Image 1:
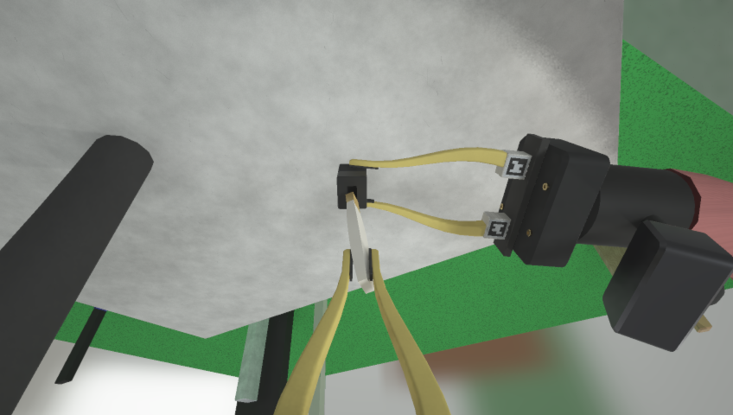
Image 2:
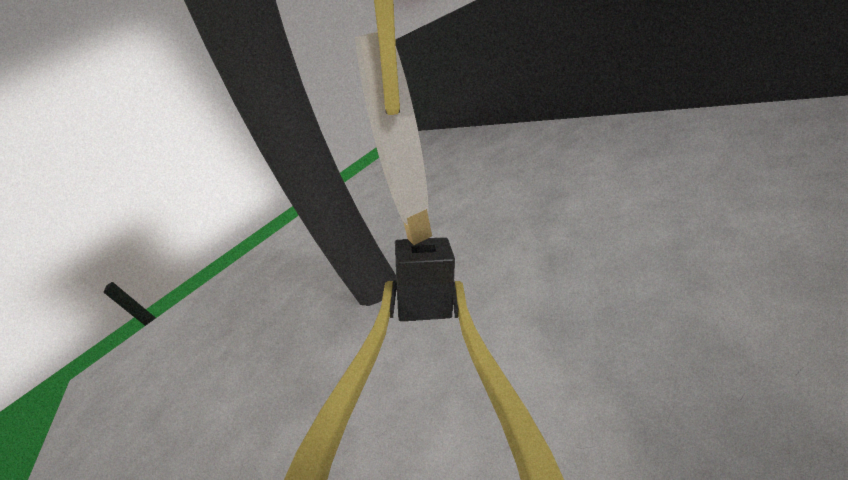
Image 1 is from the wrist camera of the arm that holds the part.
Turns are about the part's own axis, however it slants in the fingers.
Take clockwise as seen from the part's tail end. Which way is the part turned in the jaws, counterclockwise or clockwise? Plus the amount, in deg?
counterclockwise, 22°
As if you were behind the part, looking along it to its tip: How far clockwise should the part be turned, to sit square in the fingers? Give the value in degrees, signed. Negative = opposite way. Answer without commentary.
22
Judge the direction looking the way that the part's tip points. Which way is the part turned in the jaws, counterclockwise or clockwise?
counterclockwise
